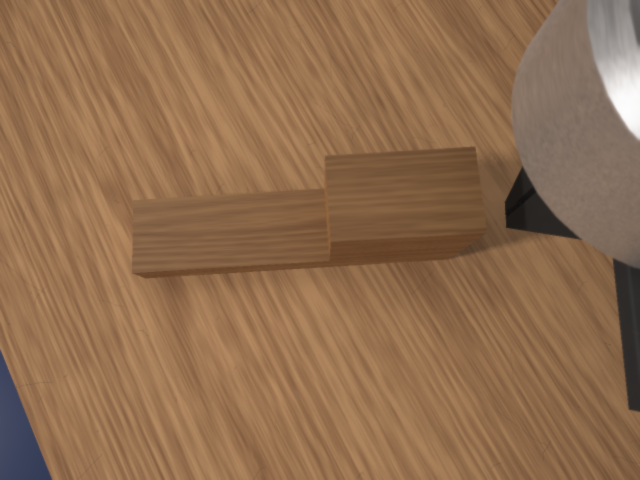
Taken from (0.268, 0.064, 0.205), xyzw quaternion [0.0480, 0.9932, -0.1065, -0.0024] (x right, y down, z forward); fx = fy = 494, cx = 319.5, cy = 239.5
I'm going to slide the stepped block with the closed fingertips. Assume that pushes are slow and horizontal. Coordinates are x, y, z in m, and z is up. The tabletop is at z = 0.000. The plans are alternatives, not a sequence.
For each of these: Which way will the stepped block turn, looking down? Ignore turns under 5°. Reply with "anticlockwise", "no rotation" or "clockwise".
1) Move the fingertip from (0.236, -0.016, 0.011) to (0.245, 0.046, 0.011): clockwise
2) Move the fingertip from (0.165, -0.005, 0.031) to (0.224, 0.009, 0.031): no rotation
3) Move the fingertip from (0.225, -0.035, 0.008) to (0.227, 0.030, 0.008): clockwise
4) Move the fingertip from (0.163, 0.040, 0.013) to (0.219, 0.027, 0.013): no rotation
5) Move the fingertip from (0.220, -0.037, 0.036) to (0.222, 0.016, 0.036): clockwise
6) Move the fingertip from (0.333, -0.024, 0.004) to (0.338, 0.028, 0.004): anticlockwise
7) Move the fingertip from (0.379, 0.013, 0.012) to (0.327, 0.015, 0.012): no rotation
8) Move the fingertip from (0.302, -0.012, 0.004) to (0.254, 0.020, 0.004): anticlockwise
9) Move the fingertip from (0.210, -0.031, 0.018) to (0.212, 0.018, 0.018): clockwise
